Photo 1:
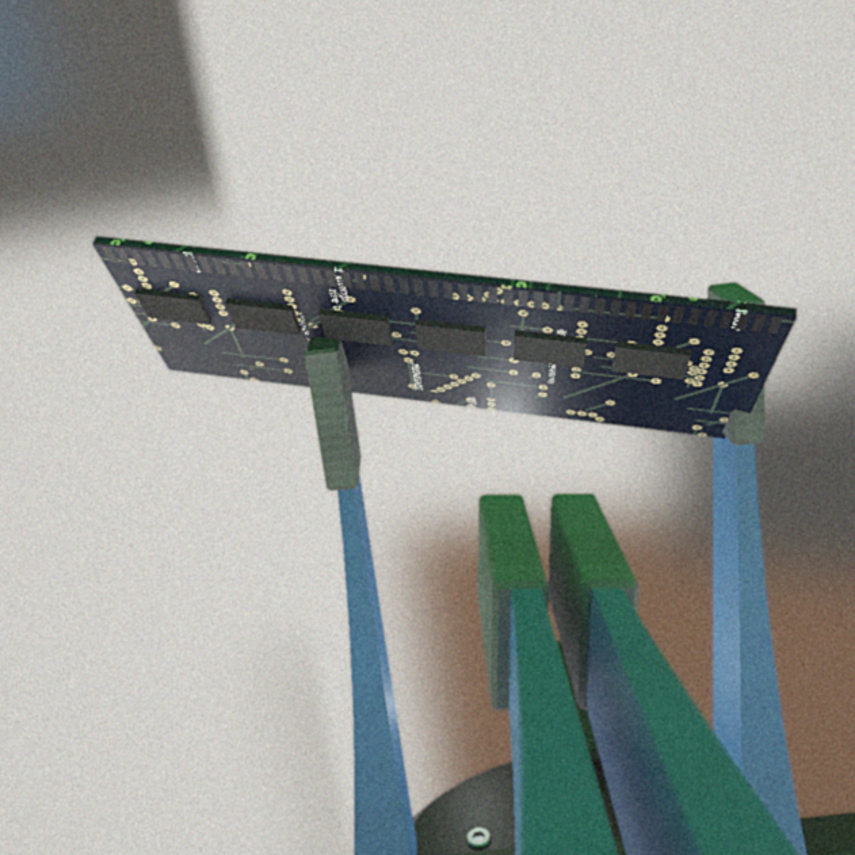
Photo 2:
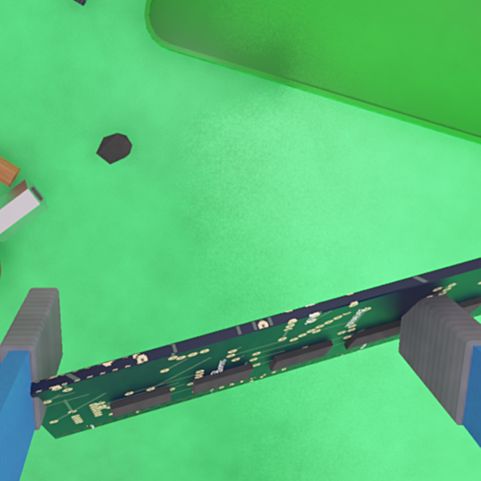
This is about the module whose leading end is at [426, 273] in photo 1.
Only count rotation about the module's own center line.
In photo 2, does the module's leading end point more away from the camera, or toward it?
away
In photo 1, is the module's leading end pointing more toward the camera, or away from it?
toward
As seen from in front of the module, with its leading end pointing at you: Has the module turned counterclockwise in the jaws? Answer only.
no
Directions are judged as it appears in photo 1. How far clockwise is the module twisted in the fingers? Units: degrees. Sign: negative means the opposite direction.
+15
